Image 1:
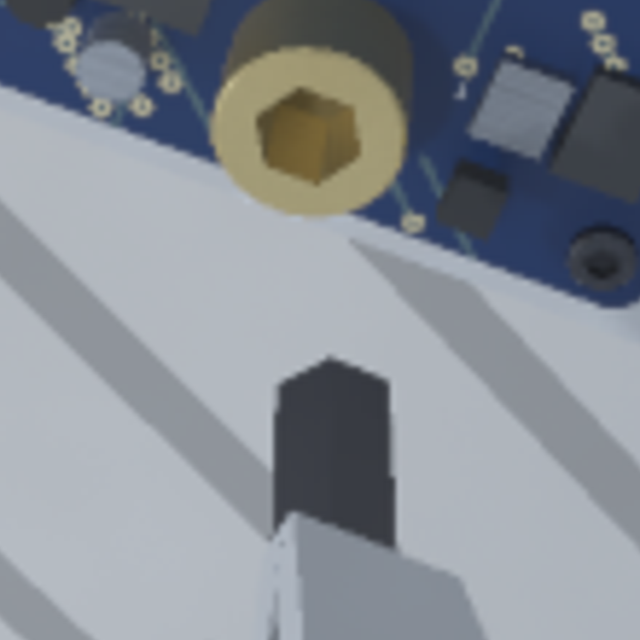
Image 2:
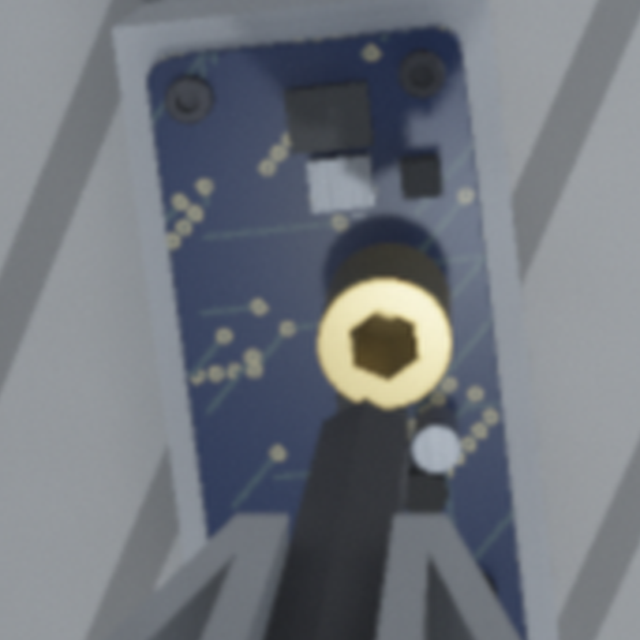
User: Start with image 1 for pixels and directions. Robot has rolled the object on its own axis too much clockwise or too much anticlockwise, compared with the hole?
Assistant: clockwise
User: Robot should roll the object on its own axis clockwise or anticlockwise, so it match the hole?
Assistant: anticlockwise
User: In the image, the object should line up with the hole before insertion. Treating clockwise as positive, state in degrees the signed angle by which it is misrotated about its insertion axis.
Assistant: +6°
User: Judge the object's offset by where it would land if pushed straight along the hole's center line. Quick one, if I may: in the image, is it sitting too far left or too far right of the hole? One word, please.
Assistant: right
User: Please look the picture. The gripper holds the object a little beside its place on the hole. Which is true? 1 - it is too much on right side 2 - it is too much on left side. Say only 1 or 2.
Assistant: 1
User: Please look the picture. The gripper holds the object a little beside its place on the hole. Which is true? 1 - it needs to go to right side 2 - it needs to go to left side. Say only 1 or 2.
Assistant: 2
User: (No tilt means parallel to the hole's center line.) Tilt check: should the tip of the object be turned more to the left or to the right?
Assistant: right
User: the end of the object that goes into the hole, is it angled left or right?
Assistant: left
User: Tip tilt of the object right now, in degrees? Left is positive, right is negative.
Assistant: +5°
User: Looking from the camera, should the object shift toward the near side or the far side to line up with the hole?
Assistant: Near side
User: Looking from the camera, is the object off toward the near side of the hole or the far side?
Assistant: Far side
